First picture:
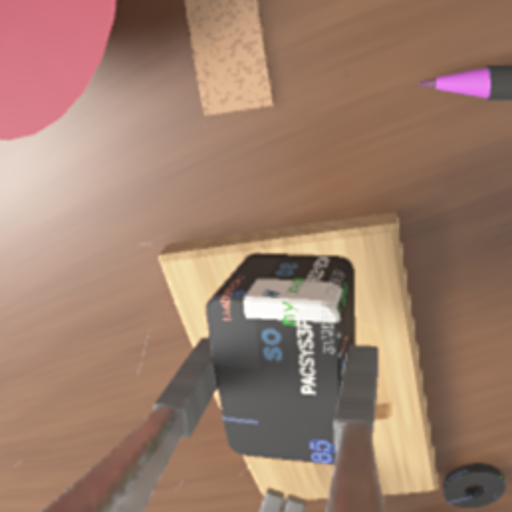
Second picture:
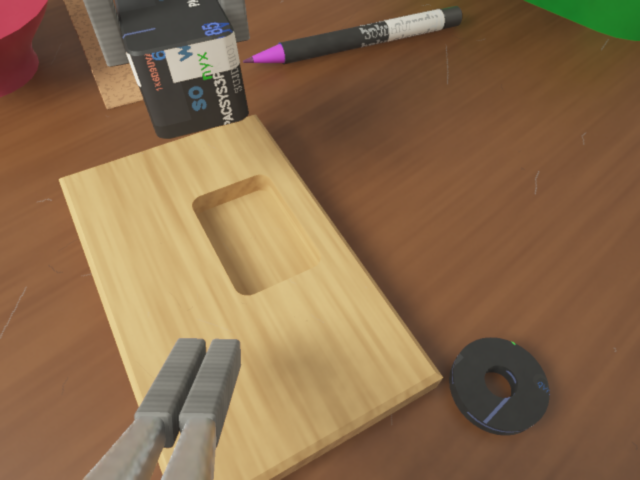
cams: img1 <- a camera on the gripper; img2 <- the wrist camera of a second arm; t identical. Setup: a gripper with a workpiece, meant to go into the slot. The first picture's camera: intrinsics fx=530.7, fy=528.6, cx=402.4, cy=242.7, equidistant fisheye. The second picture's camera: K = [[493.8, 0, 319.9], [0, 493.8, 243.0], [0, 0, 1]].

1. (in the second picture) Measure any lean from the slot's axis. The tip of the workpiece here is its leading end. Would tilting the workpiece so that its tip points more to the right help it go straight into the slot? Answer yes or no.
no
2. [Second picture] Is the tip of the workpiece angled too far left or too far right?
Too far right
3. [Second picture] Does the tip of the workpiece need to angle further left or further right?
Further left
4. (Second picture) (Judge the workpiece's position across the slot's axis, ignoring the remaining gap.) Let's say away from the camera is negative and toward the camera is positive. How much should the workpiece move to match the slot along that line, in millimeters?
+36.4 mm
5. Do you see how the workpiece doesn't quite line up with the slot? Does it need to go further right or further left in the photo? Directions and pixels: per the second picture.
It needs to go further right.
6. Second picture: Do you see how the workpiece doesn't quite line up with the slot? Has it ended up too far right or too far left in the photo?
It's ended up too far left.
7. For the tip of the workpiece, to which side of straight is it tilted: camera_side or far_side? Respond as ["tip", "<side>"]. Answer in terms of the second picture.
["tip", "camera_side"]
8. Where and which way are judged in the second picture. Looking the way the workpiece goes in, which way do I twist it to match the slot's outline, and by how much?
Counterclockwise, 9°
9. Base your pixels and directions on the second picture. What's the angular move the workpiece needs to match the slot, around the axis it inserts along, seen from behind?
9 degrees counterclockwise
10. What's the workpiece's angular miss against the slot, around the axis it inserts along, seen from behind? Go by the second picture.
9 degrees clockwise
